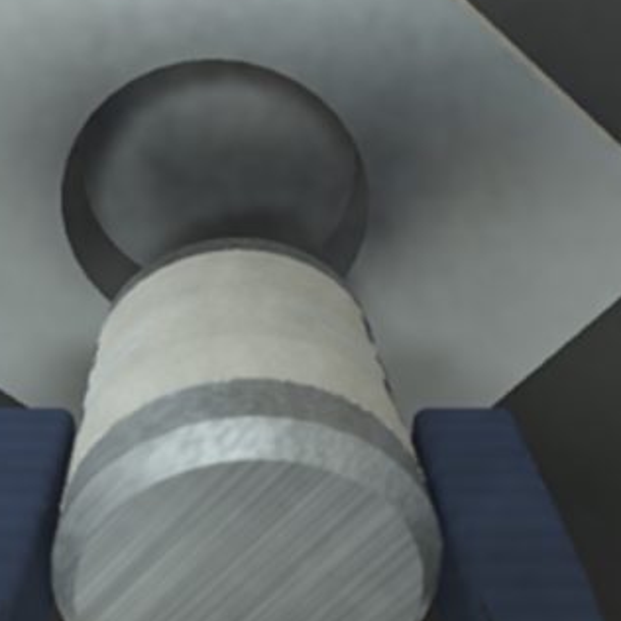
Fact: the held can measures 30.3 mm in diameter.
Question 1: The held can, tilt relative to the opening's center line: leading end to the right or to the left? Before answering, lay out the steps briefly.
Leading end at (234,351)
30 mm back along its center line: (248,570)
If it were straight, that would be at (230,570)
The difference has a component of 18.1 px to the right
At about 12.83 px/mm, that's 18.1 / 12.83 = 1.4 mm
Its tail end leans asin(1.4 / 30) = 3° that way, so its leading end points to the left
Final answer: left
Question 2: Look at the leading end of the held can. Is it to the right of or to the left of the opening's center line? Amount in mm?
right, 2.8 mm
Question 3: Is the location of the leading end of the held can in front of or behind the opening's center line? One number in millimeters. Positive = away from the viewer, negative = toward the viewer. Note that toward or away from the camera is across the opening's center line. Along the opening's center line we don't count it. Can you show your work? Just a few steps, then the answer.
Leading end at (234,351), opening at (215,210)
Gap along the axis ≈ 4.9 mm
Pushed straight in, it lands at (234,327)
Its miss has a component of 115.9 px away from the viewer
Scale that way ≈ 7.76 px/mm
Offset = 115.9 / 7.76 = 14.9 mm
Final answer: 14.9
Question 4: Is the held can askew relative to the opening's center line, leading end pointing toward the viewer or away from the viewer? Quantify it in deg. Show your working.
Leading end at (234,351)
30 mm back along its center line: (248,570)
If it were straight, that would be at (230,570)
The difference has a component of 0.2 px away from the viewer
At about 9.52 px/mm, that's 0.2 / 9.52 = 0.0 mm
Its tail end leans asin(0.0 / 30) = 0° that way
Final answer: 0°
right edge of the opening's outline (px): (368,217)
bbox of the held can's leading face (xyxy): [116, 246, 350, 444]
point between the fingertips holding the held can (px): (243,451)
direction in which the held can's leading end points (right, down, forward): [-0.05, -0.39, 0.92]
